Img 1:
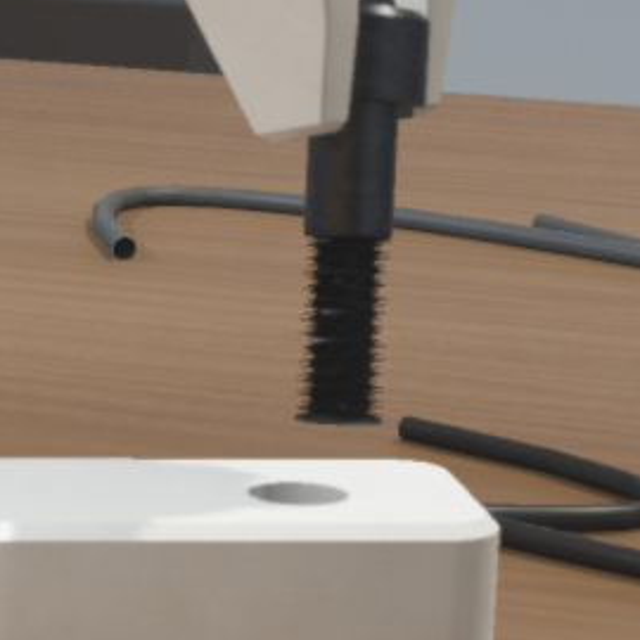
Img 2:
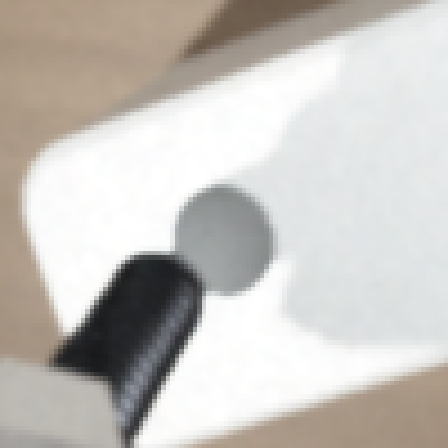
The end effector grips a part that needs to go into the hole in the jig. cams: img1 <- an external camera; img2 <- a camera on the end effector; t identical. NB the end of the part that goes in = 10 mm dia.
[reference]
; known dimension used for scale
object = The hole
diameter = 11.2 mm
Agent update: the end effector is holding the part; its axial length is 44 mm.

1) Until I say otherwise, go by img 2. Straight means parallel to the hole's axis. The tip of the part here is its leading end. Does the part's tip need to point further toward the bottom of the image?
Yes
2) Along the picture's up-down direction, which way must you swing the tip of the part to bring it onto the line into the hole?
Downward
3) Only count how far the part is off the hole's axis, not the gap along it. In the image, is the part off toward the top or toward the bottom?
Bottom
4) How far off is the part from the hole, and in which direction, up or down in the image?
2 mm down
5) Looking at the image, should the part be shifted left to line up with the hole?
No
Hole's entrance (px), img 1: (298,493)
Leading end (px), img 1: (338,423)
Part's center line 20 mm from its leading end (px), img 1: (347,238)
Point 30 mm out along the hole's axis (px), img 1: (311,218)
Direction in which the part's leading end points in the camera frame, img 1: [-0.05, 1.00, 0.04]
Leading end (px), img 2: (159,294)
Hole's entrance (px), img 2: (222,241)
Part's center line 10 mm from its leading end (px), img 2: (118,359)
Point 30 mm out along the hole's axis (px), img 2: (91,380)
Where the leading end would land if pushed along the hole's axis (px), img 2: (188,264)
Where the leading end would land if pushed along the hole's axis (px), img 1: (335,491)
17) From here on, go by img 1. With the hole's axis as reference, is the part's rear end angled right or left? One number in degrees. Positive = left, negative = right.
0
